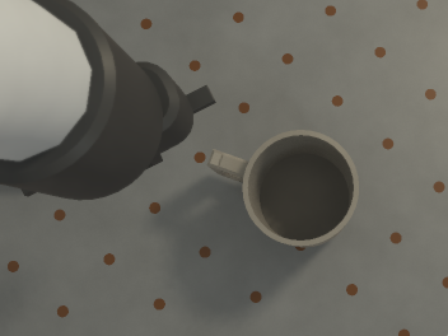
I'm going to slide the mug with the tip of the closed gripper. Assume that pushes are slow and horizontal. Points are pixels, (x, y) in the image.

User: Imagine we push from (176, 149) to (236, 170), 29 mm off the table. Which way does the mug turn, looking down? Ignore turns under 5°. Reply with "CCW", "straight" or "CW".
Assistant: straight
